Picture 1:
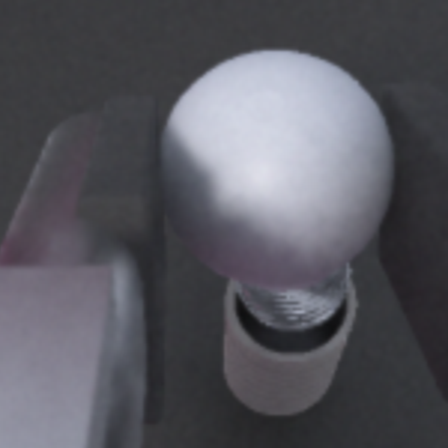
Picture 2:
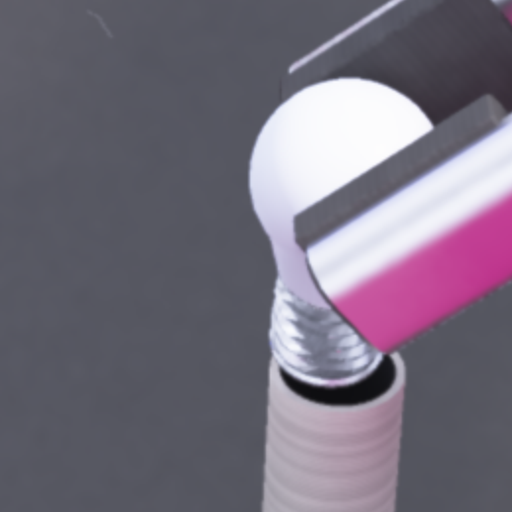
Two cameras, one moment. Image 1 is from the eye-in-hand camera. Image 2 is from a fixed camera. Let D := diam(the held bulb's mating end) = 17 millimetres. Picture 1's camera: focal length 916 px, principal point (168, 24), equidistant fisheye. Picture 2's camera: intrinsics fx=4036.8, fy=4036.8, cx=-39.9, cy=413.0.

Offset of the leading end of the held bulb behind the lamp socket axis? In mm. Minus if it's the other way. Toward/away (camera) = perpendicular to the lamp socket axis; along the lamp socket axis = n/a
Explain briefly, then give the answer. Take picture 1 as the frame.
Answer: Picture 1: lower end at (293, 279), lamp socket at (291, 300)
Picture 2: lower end at (325, 348), lamp socket at (337, 369)
Let g be the gap along the axis, d the offset away from picture 1's camera, and s the offset to the right in picture 1
s ≈ -0.3 mm
In picture 1 it looks 3.2 mm out along the axis: 0.39 g + 0.92 d = 3.2
In picture 2 it looks 3.0 mm out along the axis: 0.78 g + 0.09 d + 0.62 s = 3.0
Solving: g = 3.9 mm, d = 1.8 mm
So: 1.8
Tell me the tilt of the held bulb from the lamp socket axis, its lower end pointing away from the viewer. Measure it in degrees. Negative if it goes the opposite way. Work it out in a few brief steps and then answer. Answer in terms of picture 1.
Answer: Lower end at (293, 279)
30 mm back along its center line: (279, 188)
If it were straight, that would be at (311, 178)
The difference has a component of 13.9 px toward the viewer
At about 7.12 px/mm, that's 13.9 / 7.12 = 2.0 mm
Its top leans asin(2.0 / 30) = 4° that way, so its lower end points away from the viewer
So: 4
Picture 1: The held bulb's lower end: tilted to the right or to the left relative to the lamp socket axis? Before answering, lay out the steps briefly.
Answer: Lower end at (293, 279)
30 mm back along its center line: (279, 188)
If it were straight, that would be at (311, 178)
The difference has a component of 30.6 px to the left
At about 8.25 px/mm, that's 30.6 / 8.25 = 3.7 mm
Its top leans asin(3.7 / 30) = 7° that way, so its lower end points to the right
So: right
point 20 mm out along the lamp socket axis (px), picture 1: (302, 242)
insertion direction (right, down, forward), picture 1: [0.04, 0.64, 0.76]
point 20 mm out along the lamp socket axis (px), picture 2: (344, 261)
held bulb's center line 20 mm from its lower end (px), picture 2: (338, 252)
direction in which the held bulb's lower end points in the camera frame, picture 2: [-0.02, 0.68, 0.73]
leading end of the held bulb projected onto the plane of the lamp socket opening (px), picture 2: (324, 368)
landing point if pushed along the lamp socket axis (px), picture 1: (291, 289)
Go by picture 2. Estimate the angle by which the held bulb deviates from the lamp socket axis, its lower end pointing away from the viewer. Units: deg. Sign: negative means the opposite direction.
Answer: 8
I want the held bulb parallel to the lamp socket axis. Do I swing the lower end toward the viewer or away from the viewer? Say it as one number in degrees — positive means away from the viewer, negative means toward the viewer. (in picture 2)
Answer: -8
